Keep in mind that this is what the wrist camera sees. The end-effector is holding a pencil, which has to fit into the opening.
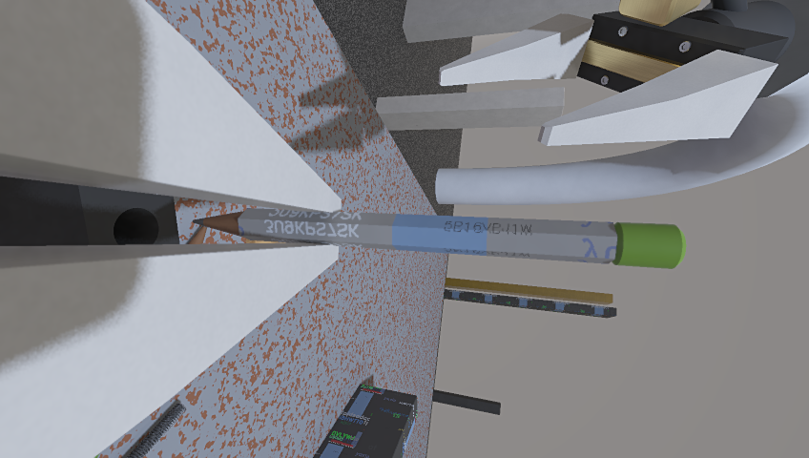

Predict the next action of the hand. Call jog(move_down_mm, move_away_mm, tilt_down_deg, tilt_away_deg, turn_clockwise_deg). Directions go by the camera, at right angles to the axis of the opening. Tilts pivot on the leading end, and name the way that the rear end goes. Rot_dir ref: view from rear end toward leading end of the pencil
jog(3.7, 7.1, 1, -2, 0)
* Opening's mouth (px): (137, 230)
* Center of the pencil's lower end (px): (193, 221)
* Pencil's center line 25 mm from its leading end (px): (273, 225)
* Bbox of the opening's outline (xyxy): [113, 207, 158, 252]
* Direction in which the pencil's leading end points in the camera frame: [-0.96, -0.05, 0.26]
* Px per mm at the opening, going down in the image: 3.2
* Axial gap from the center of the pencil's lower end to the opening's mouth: 30 mm
